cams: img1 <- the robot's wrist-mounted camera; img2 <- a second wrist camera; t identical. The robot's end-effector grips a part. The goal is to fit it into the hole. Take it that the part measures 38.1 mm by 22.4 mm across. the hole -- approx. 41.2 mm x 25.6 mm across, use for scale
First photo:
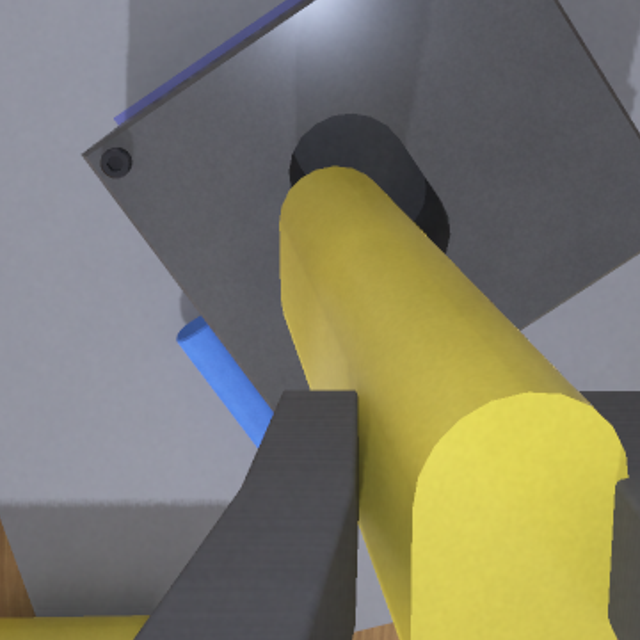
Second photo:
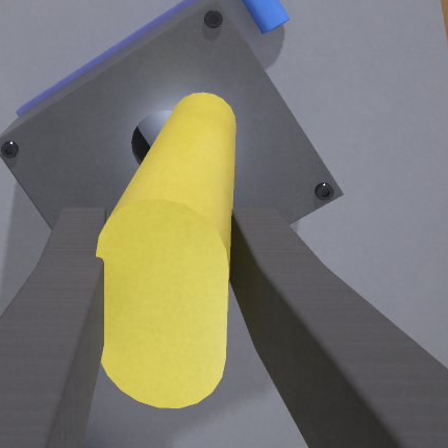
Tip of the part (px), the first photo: (334, 257)
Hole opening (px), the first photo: (370, 203)
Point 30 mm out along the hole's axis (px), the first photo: (381, 241)
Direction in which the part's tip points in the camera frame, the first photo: [-0.20, -0.20, 0.96]
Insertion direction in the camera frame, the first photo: [-0.05, -0.18, 0.98]
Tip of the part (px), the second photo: (202, 146)
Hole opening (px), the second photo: (177, 161)
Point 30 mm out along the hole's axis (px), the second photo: (181, 191)
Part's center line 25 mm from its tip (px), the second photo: (196, 167)
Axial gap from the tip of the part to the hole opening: 0.9 cm
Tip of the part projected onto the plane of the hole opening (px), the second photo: (200, 138)
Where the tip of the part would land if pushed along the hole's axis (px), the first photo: (333, 245)
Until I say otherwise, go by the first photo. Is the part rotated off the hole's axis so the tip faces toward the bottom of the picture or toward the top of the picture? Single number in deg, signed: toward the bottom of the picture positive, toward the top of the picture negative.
-1.3
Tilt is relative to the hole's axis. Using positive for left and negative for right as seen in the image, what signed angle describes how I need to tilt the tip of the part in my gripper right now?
-8.7°
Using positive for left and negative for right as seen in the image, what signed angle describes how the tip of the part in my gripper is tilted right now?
8.7°
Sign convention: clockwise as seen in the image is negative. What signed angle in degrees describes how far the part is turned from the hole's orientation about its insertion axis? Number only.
-33.6
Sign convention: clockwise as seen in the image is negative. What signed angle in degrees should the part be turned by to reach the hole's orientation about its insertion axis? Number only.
33.6
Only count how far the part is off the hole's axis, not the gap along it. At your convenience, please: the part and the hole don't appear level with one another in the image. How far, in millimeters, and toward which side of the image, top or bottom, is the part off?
Toward the bottom, 9 mm
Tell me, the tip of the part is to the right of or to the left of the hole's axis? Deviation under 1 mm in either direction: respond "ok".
Left
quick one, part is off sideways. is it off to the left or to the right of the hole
to the left
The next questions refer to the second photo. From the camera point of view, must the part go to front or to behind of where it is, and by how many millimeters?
To behind, 7 mm
